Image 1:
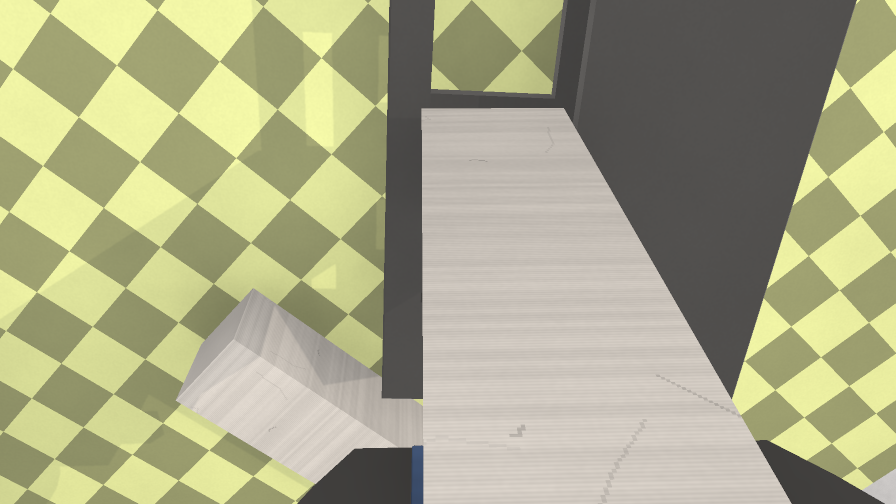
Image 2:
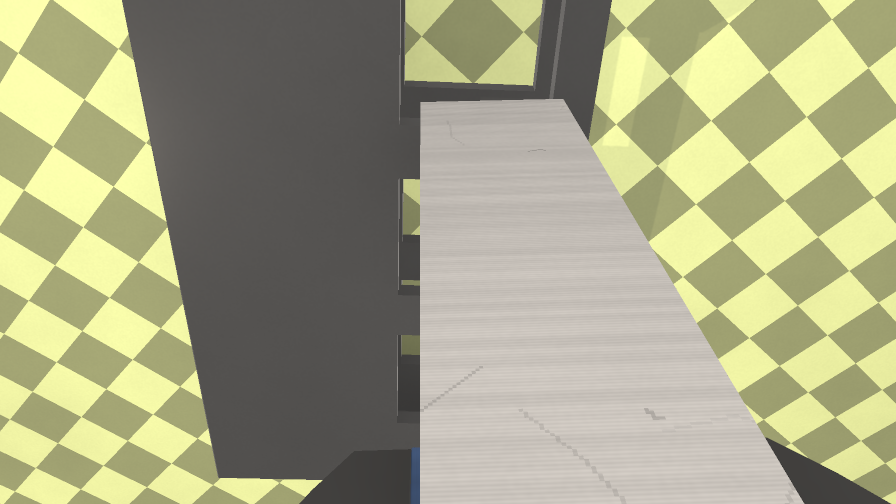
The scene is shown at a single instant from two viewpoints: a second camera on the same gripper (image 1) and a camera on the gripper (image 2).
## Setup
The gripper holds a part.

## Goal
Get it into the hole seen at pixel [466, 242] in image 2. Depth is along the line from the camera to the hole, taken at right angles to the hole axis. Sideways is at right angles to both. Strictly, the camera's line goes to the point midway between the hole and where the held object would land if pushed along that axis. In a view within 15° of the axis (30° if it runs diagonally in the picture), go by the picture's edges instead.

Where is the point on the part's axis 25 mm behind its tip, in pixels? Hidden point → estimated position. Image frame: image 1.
[503, 231]
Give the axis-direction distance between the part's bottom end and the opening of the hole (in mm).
8.8
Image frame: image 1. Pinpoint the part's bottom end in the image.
[490, 174]
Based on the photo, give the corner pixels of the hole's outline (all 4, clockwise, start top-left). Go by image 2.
[398, 178], [541, 183], [526, 298], [397, 295]
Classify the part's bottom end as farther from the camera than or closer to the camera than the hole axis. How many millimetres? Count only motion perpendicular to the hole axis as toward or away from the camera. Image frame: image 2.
22.7 mm closer
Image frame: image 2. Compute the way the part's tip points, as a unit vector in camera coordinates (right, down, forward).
[-0.03, -0.50, 0.87]
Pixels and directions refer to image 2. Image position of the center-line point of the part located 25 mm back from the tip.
[503, 223]
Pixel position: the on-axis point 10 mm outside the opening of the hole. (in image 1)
[518, 58]
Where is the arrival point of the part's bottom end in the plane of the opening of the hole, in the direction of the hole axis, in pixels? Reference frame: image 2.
[487, 149]
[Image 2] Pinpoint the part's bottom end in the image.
[490, 167]
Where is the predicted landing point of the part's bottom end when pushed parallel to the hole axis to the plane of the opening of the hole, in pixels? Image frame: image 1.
[485, 159]
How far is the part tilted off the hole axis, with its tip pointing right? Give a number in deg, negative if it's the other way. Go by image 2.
-2
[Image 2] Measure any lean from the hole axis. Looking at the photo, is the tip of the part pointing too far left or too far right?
It's pointing too far left.
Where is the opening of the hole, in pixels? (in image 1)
[511, 48]
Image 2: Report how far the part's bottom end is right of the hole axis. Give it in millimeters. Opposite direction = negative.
+6.9
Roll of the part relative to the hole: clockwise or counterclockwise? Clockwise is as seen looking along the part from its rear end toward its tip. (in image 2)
counterclockwise
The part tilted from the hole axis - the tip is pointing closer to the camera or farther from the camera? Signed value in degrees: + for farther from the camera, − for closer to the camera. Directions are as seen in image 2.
+3
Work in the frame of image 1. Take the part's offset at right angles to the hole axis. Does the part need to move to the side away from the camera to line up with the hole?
No
